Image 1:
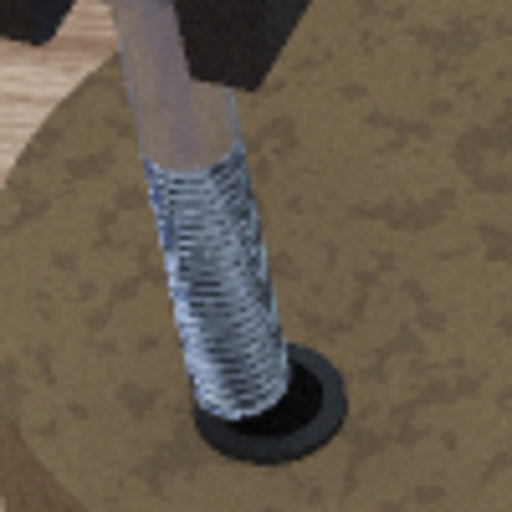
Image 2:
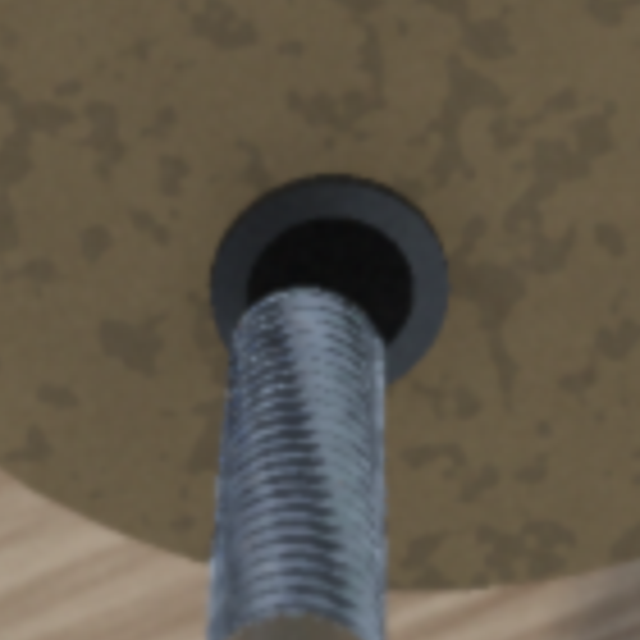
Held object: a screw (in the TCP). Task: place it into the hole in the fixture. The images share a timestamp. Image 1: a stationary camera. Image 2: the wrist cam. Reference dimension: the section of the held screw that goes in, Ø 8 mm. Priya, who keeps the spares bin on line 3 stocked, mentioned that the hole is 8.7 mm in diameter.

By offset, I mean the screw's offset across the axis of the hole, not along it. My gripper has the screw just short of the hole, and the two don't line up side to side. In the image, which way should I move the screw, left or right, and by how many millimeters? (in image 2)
Right, 2 mm
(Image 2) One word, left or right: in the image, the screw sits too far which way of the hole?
left
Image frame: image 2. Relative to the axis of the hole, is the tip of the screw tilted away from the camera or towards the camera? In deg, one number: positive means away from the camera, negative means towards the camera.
-1.0
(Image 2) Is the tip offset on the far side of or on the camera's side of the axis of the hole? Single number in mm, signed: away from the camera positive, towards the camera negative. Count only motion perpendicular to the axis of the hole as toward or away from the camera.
2
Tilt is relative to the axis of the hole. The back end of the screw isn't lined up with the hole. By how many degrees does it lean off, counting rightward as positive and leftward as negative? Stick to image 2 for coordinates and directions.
-4.6°
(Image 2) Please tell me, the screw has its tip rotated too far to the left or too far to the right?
Too far to the right.
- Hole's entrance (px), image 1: (268,397)
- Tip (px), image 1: (240,383)
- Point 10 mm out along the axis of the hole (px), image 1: (262,313)
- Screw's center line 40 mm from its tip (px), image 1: (167,27)
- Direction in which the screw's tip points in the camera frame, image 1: [0.24, 0.67, 0.71]
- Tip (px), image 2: (305,353)
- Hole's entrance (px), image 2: (330,293)
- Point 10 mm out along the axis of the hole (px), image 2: (344,389)
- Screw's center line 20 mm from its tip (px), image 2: (298,578)
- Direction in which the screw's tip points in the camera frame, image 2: [0.00, -0.30, 0.95]
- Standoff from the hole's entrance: 3 mm
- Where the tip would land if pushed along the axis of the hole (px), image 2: (302,326)
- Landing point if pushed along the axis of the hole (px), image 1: (242,408)
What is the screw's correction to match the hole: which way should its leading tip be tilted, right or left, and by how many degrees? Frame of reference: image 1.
Left, 4.7 degrees
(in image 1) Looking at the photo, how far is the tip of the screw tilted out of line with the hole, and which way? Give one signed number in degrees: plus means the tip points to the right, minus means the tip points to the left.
4.7°
